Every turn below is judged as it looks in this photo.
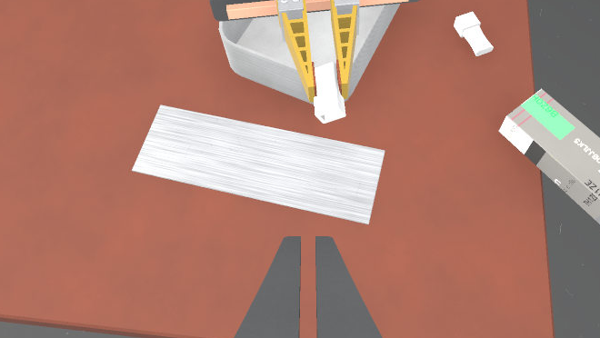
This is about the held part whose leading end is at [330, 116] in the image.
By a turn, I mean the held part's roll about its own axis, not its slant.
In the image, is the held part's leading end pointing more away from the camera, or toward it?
Toward
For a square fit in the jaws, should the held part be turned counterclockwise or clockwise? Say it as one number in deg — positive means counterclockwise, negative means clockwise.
-24
